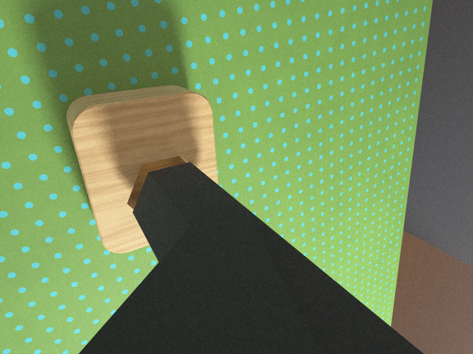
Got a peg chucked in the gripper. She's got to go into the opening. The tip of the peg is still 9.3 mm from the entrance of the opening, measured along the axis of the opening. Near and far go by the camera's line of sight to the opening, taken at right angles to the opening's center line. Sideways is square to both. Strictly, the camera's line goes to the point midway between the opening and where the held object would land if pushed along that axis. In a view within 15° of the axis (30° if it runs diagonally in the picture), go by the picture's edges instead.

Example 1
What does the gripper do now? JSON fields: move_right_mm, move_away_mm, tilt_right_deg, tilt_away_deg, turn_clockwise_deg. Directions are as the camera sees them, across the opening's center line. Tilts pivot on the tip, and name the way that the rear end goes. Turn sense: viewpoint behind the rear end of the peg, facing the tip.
{"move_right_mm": 0.0, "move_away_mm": 0.0, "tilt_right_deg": 0, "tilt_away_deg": 0, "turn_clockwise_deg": 0}
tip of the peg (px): x=174, y=200
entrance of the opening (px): x=168, y=192
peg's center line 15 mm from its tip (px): x=186, y=214
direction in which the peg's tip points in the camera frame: [-0.50, -0.35, 0.79]
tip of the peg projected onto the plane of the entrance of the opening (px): x=168, y=192
